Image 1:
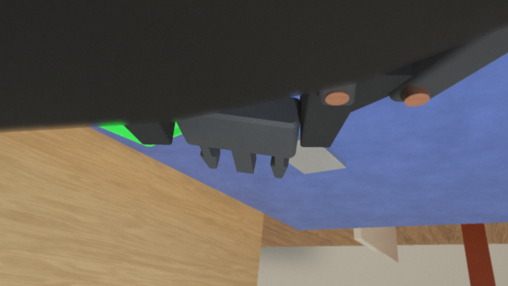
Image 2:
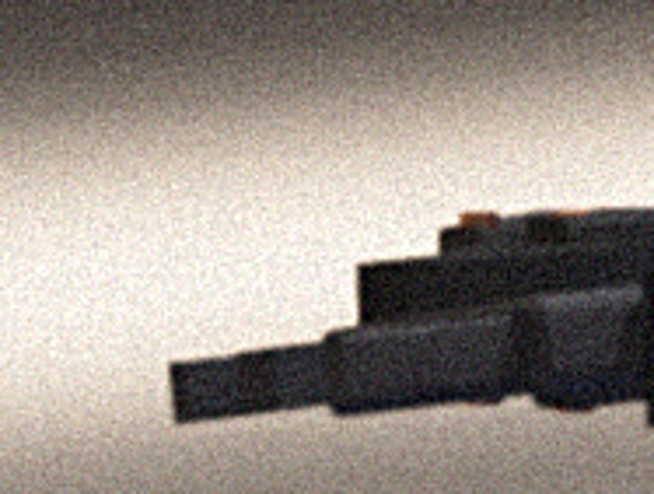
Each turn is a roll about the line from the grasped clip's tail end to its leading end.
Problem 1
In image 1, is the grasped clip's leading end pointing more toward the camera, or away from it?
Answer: Away
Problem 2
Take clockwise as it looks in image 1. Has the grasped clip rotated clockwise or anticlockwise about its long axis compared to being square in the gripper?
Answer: Clockwise
